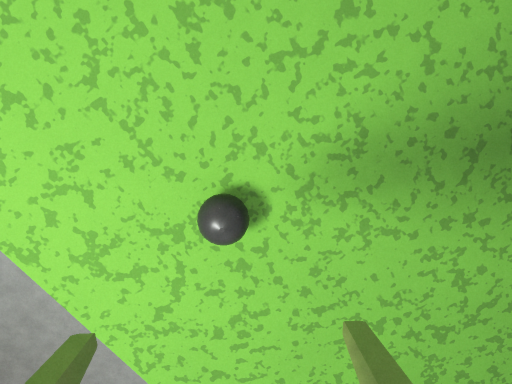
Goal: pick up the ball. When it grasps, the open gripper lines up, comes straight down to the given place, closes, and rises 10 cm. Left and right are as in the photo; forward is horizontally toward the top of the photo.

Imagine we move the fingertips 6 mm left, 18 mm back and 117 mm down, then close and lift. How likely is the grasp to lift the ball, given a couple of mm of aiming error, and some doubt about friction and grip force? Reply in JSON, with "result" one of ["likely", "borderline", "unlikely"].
{"result": "borderline"}

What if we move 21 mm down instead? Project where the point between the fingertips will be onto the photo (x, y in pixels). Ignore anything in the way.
(224, 295)

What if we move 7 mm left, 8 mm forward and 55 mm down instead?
(214, 239)

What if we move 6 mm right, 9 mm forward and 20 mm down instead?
(237, 277)

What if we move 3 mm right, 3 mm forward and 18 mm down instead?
(232, 292)

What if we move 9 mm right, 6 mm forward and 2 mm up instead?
(246, 324)

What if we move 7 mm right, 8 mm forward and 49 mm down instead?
(241, 244)

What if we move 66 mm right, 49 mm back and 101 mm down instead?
(326, 282)
